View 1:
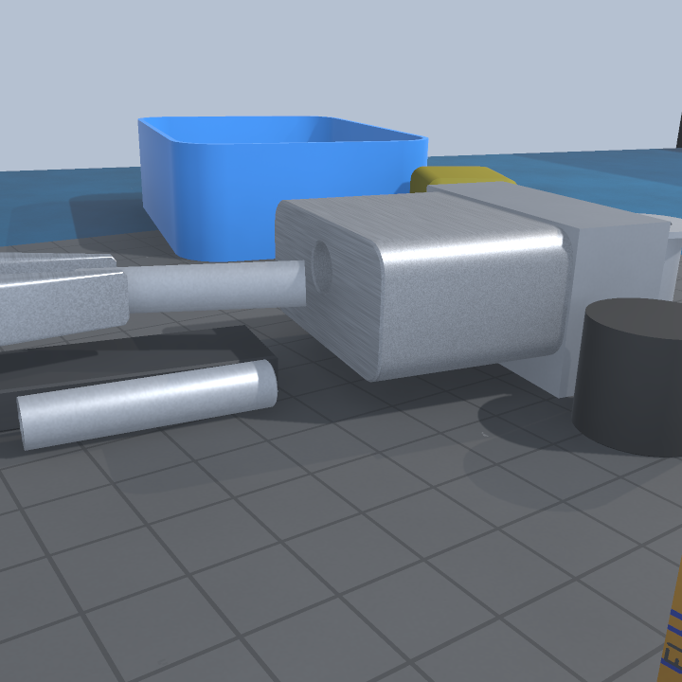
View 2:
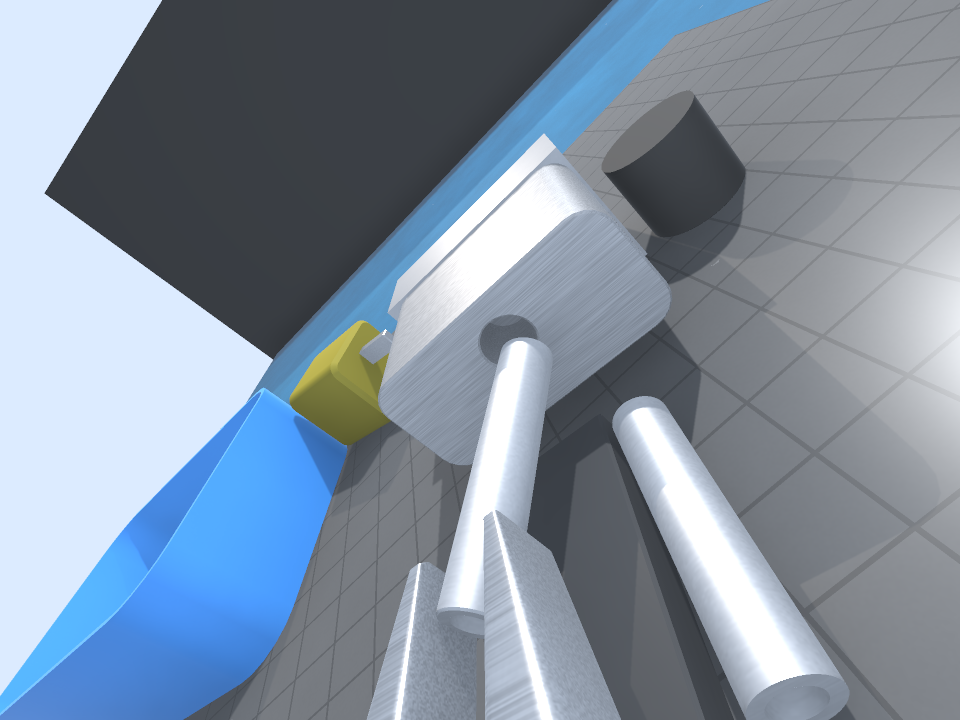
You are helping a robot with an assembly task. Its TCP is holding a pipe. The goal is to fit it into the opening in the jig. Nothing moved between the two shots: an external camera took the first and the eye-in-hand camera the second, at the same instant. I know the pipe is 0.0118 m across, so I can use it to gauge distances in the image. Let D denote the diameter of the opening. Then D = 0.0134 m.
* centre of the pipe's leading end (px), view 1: [305, 283]
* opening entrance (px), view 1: [321, 268]
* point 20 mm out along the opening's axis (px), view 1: [247, 274]
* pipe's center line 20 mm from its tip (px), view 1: [226, 286]
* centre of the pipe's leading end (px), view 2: [526, 356]
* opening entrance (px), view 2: [508, 342]
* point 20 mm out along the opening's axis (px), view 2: [515, 390]
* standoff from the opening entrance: 5.3 mm
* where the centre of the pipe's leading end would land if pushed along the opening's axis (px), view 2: [524, 345]
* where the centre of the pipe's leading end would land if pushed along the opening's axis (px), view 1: [324, 281]
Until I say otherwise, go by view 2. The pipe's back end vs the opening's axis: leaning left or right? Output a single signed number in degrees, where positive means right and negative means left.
-15
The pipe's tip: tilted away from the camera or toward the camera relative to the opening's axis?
toward
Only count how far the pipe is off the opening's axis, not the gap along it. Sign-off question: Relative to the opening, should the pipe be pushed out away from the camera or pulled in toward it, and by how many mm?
In toward the camera, 1.4 mm
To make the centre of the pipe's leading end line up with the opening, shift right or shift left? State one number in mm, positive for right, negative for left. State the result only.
-3.5
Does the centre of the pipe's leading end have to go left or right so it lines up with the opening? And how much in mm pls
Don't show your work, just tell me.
3.5 mm left
